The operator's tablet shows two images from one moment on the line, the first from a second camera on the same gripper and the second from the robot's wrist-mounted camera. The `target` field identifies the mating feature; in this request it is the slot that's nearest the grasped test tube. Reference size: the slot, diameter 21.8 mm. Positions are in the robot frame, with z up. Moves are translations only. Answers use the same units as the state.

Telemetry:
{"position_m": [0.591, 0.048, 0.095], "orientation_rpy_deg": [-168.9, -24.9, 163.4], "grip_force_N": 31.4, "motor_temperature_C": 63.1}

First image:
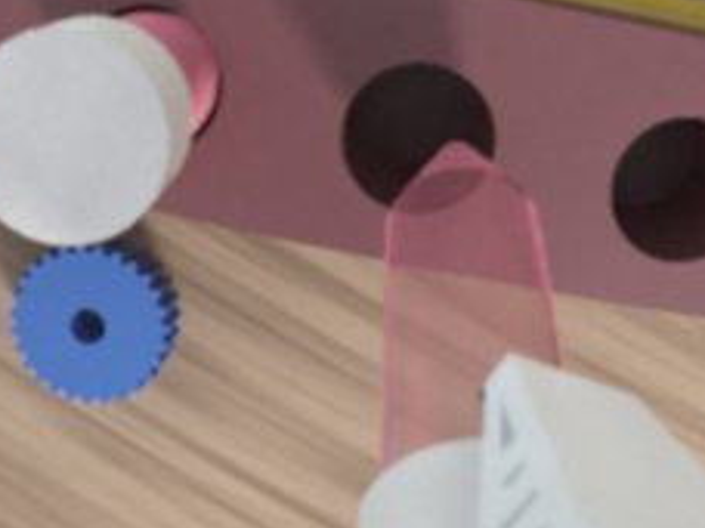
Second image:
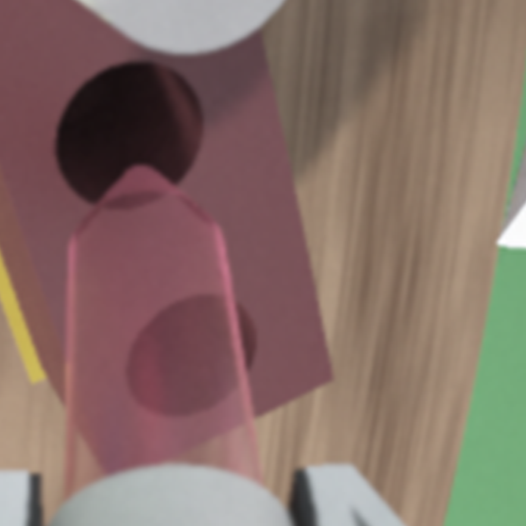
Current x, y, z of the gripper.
[0.591, 0.048, 0.095]
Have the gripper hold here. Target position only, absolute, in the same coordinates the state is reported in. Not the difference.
[0.591, 0.048, 0.095]
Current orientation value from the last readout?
[-168.9, -24.9, 163.4]
